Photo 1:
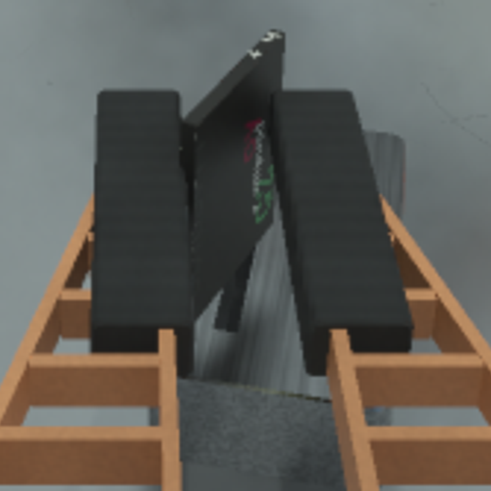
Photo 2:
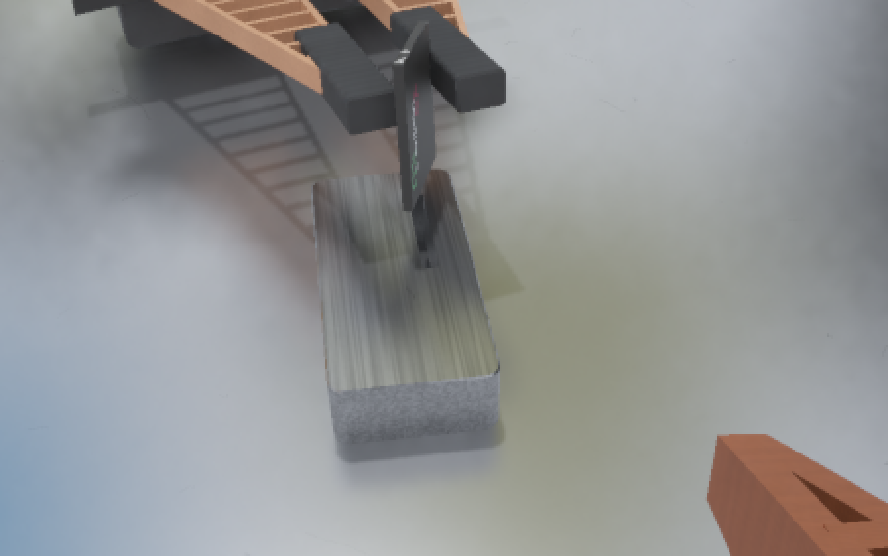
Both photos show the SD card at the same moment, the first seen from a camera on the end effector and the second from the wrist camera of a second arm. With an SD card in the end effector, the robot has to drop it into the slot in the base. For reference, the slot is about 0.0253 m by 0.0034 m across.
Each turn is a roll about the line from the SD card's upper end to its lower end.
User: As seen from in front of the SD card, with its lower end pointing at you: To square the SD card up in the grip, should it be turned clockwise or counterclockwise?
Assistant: clockwise
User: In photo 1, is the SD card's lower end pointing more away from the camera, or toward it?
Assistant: away
